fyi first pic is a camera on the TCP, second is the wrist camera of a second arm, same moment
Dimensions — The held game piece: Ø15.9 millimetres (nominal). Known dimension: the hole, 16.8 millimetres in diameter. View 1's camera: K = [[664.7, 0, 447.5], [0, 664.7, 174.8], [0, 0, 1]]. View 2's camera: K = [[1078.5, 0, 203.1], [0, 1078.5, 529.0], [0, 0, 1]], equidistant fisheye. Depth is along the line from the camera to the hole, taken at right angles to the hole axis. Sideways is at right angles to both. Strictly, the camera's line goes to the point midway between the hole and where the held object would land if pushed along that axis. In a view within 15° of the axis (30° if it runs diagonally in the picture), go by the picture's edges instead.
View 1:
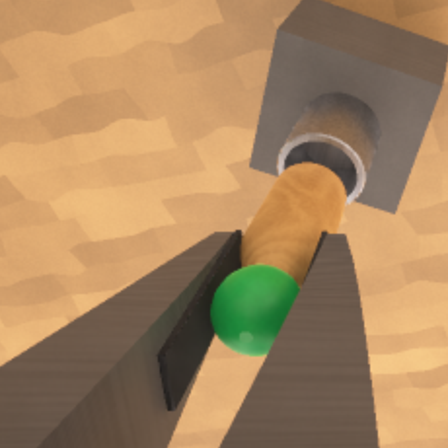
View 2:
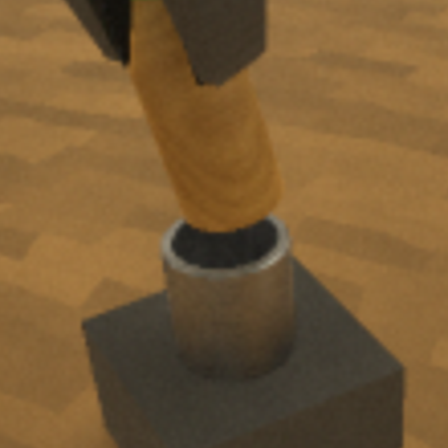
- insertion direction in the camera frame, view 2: [0.10, 0.65, 0.75]
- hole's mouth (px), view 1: (320, 173)
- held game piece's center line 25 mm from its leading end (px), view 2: (186, 62)
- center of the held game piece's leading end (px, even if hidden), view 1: (310, 195)
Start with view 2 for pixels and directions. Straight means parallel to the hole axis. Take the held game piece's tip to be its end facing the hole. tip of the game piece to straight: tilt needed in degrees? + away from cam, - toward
-3°
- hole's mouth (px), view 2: (224, 238)
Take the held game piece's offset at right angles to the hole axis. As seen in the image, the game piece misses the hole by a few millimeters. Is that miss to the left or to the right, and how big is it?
To the right, 2.0 mm
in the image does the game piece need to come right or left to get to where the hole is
left
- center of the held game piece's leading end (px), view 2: (233, 201)
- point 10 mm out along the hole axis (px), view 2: (218, 183)
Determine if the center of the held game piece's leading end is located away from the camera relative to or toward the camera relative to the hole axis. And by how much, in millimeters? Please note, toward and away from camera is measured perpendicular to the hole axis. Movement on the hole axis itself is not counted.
away, 0.6 mm
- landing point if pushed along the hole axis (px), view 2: (237, 234)
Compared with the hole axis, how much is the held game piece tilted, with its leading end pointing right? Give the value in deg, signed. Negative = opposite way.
10
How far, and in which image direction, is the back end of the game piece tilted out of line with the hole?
10° to the left
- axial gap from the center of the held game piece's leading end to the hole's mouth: 6.2 mm
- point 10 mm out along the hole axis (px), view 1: (309, 198)
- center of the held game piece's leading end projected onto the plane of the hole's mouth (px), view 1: (317, 180)
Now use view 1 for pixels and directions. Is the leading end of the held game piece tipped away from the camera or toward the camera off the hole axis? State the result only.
away
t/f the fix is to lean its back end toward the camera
false
